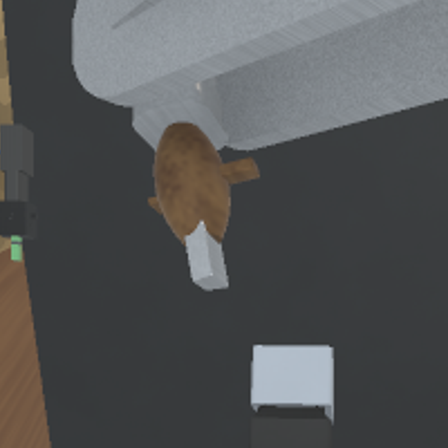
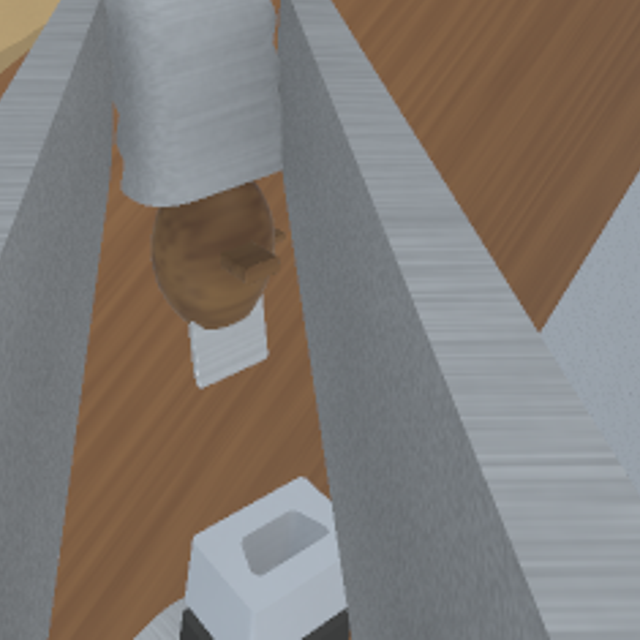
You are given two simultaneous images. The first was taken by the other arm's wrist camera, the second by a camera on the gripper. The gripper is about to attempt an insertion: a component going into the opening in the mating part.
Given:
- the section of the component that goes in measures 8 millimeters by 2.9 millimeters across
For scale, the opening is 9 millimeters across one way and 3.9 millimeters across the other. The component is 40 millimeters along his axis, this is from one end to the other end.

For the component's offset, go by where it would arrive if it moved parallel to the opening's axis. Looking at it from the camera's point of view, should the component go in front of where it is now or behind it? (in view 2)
front

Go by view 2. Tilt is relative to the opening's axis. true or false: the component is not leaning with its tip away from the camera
true

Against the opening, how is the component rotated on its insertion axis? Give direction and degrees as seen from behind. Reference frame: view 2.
Clockwise 7°

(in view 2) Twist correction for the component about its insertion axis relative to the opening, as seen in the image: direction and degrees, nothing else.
counterclockwise 7°

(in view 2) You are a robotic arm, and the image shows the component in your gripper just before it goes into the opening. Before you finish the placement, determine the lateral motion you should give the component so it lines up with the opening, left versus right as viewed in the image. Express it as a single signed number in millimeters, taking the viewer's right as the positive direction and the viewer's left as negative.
+7 mm

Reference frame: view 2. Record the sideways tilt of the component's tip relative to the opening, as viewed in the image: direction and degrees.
Right, 13°

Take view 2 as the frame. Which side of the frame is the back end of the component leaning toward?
Left
